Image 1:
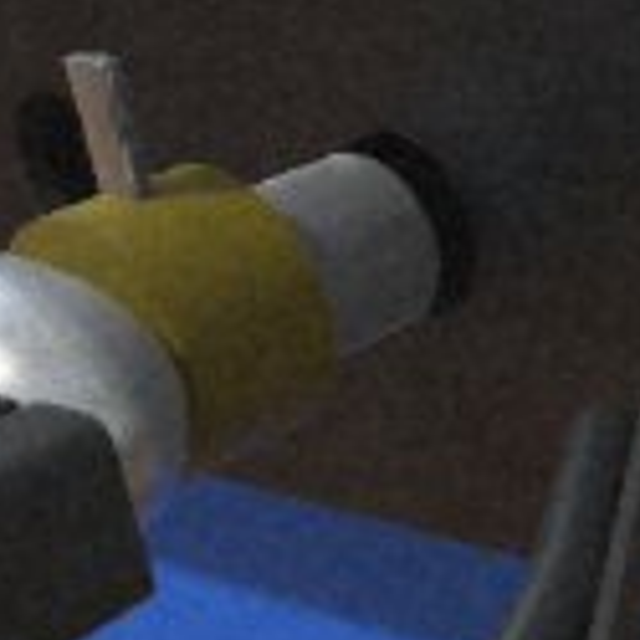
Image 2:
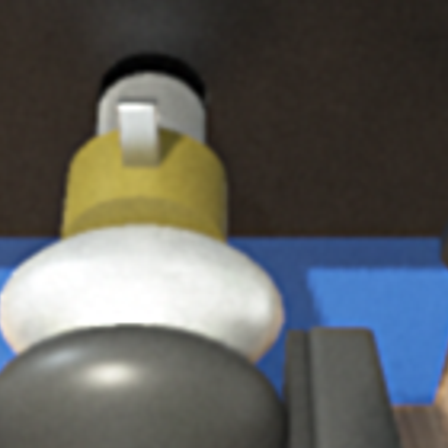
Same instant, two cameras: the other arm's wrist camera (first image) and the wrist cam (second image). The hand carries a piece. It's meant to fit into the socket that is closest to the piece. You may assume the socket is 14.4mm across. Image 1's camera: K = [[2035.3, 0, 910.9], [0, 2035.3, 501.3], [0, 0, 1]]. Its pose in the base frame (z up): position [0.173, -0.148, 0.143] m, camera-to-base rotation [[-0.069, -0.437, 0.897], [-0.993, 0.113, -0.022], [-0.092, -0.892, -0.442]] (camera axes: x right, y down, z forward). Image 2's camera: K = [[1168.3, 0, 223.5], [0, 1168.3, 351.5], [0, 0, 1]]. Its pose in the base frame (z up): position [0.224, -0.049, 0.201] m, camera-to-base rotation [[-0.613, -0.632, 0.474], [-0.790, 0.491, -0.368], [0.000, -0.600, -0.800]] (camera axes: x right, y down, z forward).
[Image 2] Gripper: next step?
It's lined up and straight, so guide it straight in.
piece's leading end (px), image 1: (376,238)
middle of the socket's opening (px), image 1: (405,225)
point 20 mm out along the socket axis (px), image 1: (194,316)
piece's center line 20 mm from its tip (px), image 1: (160,331)
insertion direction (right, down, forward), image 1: [0.55, -0.41, 0.72]
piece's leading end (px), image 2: (151,113)
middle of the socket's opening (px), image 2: (153,97)
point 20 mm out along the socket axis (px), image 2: (147,206)
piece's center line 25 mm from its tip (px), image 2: (144,255)
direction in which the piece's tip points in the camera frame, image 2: [0.00, -0.80, 0.60]
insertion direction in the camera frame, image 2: [0.00, -0.80, 0.60]
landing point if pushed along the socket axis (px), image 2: (152,98)
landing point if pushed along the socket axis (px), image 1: (404,226)
